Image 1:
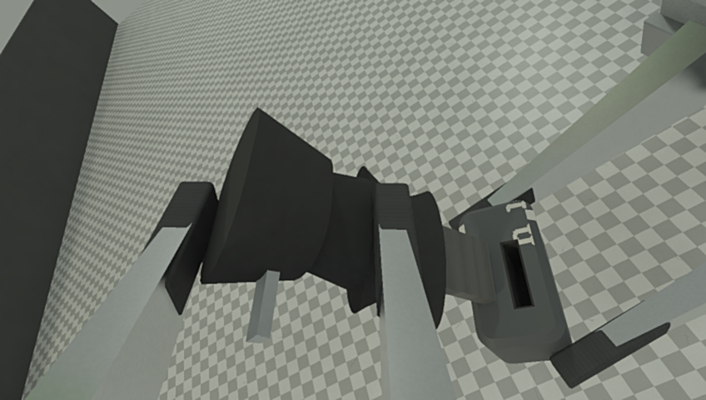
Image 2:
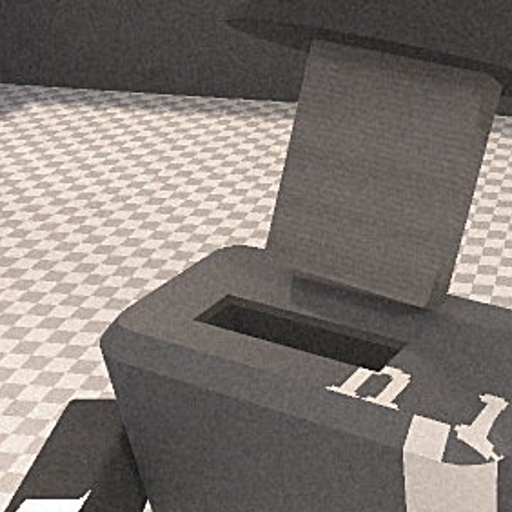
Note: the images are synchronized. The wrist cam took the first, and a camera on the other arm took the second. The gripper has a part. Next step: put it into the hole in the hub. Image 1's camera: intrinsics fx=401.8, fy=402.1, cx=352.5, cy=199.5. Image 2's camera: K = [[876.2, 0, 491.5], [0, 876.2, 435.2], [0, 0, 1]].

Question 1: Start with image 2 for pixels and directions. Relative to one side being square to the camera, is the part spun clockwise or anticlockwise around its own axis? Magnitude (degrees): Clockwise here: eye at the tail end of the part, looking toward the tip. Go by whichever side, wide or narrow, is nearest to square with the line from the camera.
30° clockwise

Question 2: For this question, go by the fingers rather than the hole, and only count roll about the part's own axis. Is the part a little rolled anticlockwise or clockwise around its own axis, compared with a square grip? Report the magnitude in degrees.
3° clockwise

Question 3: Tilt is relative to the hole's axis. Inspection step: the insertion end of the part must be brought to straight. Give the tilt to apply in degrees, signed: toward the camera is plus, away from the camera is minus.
-25°

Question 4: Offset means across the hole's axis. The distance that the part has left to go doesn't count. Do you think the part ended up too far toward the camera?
No

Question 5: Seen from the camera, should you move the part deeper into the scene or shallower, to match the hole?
Shallower

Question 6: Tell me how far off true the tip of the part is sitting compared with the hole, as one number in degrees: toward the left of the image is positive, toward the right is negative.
20°

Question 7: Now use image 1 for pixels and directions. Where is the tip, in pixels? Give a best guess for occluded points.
(487, 272)

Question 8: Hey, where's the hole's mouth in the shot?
(516, 272)

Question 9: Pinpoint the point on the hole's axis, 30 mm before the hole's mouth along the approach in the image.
(492, 229)

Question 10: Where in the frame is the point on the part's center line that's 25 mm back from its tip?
(420, 251)

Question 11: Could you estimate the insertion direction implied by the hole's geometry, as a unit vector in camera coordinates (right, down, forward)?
[0.48, 0.47, 0.74]

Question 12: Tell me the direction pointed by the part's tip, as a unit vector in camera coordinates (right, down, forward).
[0.87, 0.30, 0.39]

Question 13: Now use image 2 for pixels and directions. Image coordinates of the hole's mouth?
(298, 331)

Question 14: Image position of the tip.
(351, 285)

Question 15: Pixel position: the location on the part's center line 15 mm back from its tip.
(388, 133)

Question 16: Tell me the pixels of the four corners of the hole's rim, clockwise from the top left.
(201, 318), (228, 298), (400, 344), (377, 367)

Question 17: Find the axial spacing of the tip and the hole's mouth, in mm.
1

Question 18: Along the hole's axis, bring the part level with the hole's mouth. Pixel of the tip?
(352, 296)

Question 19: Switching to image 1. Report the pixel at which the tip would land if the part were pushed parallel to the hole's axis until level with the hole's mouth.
(488, 273)

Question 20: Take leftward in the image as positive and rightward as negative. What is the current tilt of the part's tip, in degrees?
-32°
